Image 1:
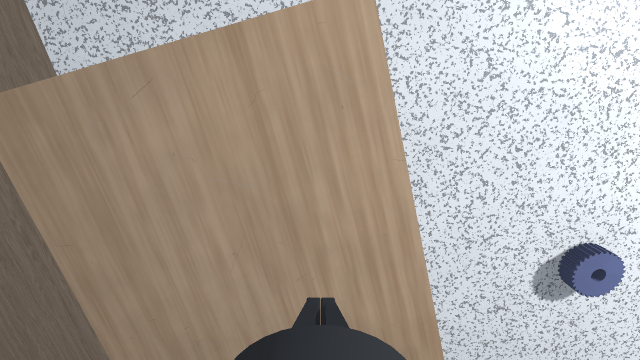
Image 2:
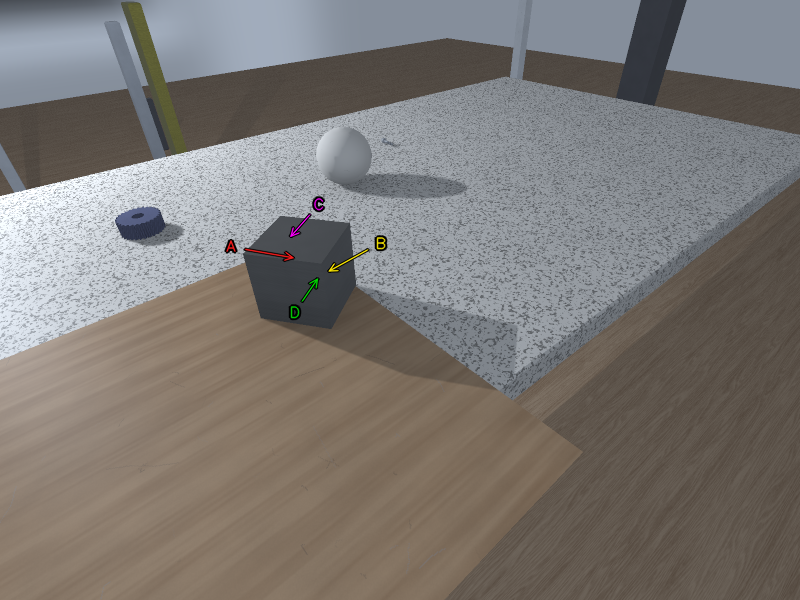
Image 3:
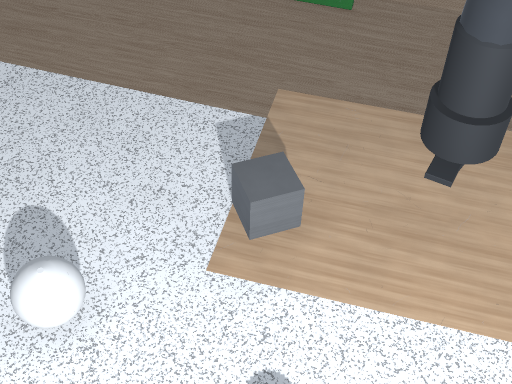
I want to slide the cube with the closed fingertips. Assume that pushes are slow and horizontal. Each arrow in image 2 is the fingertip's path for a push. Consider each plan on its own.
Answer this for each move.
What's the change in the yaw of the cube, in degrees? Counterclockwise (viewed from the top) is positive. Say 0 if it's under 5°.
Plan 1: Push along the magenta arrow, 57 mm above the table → 19
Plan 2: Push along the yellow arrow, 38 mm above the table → -19
